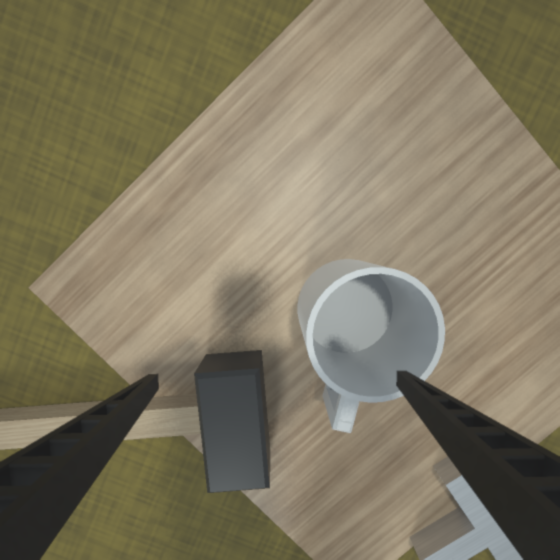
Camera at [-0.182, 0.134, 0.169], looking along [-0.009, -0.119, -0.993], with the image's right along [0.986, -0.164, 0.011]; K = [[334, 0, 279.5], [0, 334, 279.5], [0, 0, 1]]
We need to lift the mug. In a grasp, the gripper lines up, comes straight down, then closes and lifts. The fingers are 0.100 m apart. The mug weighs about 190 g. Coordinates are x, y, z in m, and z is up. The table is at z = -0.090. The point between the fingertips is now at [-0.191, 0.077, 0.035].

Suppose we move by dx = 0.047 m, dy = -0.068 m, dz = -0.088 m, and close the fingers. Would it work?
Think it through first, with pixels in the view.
Open fingertips: [288, 409] and [429, 406]
Their height above the table: 0.037 m
Way in: clear.
The fingers overlap it by 0.030 m from their tips.
Width at the pads: 0.012 m
Once gripped, the pads press on it head-on.
Weight: about 190 g
Center of mass: [354, 325], 0.059 m horizontally from the middle of where it's gripped
The pads can hold that.
Answer: Yes.

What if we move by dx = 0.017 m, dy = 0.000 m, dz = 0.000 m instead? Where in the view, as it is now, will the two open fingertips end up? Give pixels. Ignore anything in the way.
[199, 374] and [437, 371]

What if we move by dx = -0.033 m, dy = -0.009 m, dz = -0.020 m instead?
[110, 393] and [317, 390]

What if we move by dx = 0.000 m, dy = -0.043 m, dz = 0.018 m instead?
[165, 506] and [426, 501]

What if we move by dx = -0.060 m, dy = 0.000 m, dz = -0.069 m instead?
[103, 350] and [263, 348]
